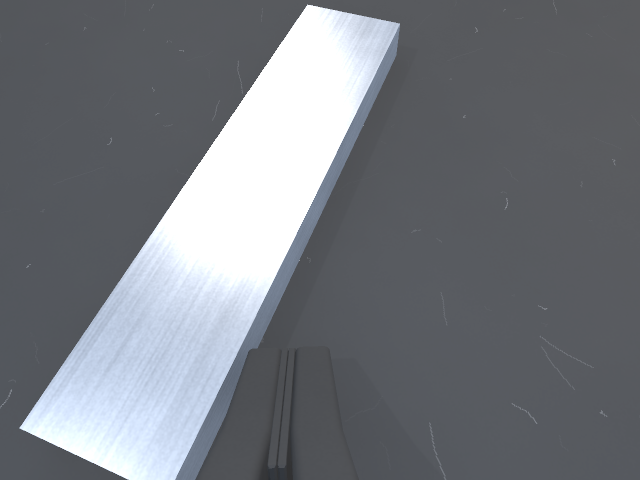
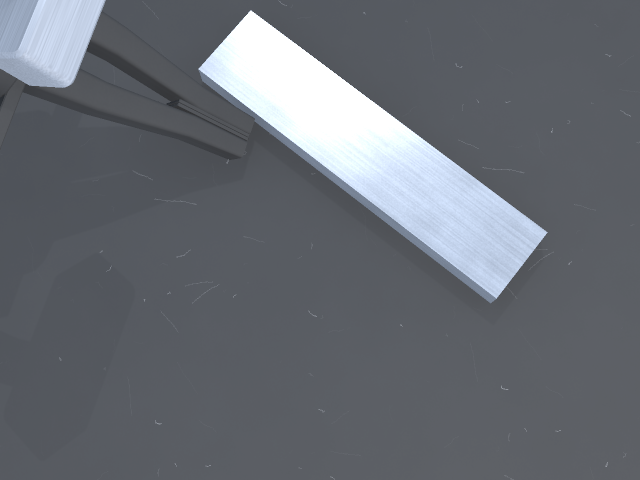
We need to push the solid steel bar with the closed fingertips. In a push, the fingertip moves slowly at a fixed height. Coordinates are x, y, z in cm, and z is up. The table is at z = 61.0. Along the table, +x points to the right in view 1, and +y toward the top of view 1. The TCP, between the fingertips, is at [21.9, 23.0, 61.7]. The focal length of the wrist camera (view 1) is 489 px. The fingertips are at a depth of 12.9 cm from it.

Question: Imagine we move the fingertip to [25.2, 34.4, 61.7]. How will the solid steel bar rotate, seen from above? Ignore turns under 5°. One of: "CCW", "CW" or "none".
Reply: none

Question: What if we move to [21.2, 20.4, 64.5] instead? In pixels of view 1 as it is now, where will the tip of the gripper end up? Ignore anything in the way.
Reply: [235, 461]
